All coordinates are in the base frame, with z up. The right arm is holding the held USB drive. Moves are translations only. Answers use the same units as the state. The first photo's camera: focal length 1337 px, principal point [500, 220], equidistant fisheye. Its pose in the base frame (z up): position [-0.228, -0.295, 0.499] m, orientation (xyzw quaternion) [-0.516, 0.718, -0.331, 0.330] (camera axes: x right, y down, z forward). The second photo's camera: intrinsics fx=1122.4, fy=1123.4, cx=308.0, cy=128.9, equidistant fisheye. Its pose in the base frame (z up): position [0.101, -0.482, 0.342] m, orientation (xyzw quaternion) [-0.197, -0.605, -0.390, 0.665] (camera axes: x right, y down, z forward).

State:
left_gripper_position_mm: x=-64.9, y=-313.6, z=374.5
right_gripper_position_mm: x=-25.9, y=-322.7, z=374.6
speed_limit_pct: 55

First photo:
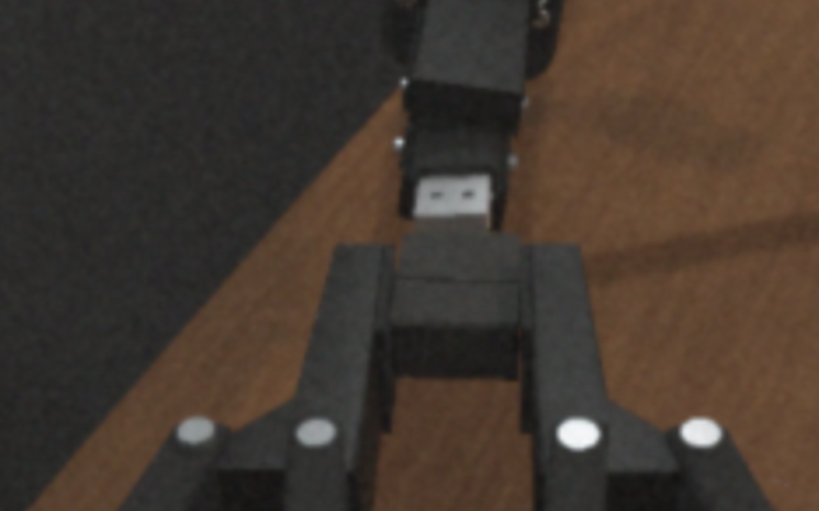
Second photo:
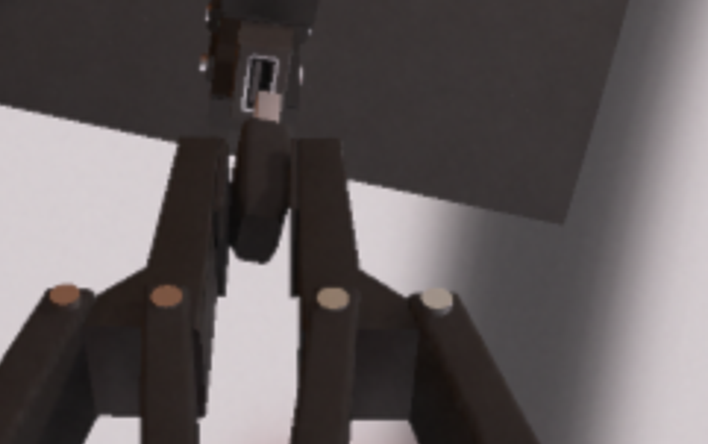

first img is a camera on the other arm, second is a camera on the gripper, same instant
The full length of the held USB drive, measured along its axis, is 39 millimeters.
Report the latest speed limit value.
55%
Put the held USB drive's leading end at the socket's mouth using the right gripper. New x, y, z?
x=-34.5, y=-322.4, z=373.4
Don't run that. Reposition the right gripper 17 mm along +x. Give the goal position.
x=-8.9, y=-322.7, z=374.6
